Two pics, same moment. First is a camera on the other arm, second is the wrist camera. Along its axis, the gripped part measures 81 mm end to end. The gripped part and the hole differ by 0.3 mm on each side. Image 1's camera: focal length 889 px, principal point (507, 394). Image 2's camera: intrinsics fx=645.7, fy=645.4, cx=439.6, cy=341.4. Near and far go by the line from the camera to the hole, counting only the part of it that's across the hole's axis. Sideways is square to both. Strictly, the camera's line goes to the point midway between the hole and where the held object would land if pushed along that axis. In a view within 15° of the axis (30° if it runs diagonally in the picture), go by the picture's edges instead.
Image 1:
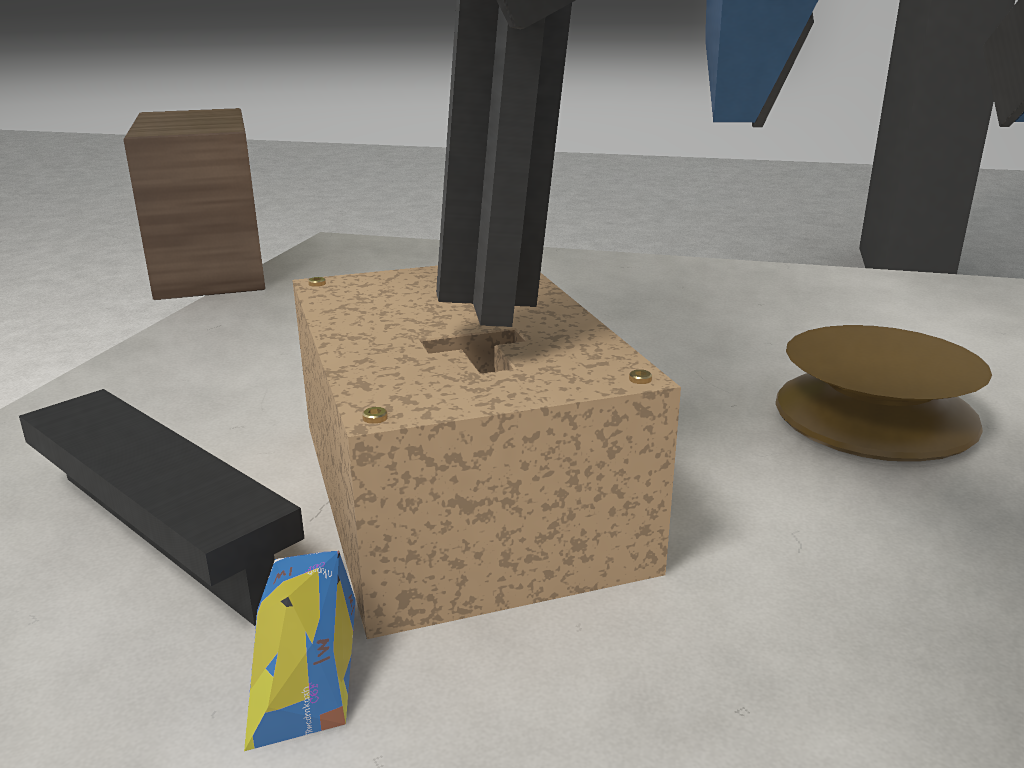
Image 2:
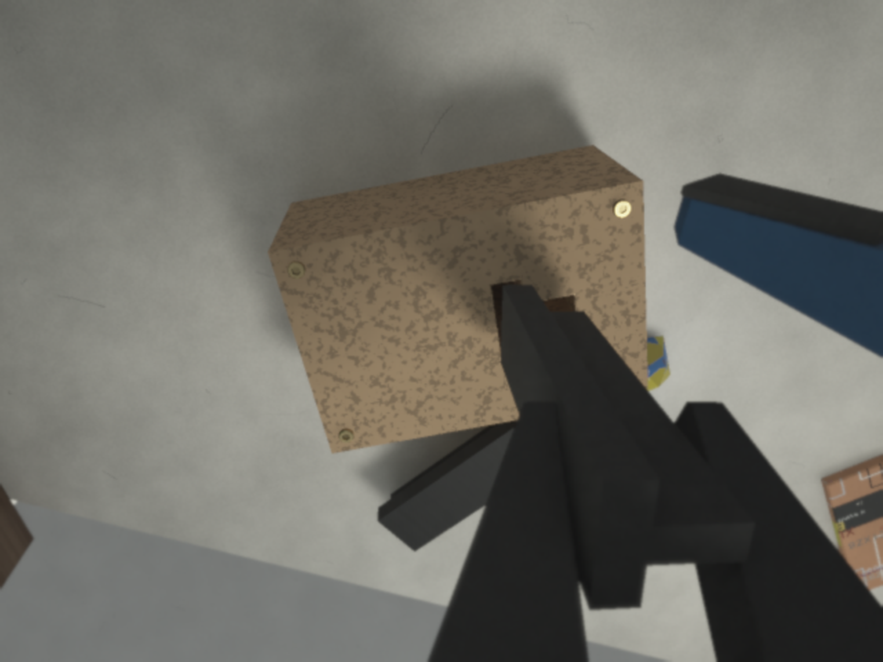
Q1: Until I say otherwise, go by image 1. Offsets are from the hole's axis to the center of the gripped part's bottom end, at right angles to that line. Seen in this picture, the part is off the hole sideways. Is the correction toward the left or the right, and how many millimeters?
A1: Toward the left, 2 mm

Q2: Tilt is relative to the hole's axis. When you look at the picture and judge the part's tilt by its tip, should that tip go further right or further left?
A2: The tip should go further right.

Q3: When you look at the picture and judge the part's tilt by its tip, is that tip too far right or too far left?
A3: The tip is too far left.
